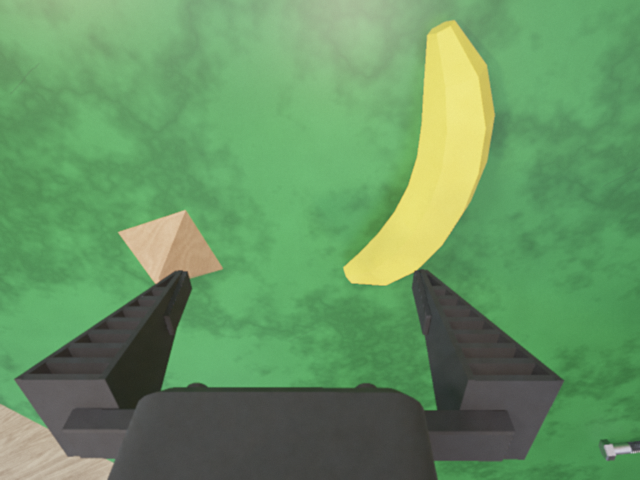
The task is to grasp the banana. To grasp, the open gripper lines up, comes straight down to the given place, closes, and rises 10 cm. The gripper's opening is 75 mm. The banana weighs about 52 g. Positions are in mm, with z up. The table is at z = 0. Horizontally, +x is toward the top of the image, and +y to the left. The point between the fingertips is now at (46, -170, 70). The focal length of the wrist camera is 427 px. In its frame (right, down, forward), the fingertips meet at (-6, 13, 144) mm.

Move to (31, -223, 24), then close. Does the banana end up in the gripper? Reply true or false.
false

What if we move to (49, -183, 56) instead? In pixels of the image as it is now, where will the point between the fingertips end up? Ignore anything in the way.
(337, 249)

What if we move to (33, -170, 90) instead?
(298, 353)

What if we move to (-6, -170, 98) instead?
(300, 443)

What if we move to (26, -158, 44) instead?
(275, 274)

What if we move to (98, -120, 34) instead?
(154, 90)

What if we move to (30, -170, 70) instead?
(302, 313)

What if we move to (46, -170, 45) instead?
(304, 237)

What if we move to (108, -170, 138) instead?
(258, 262)
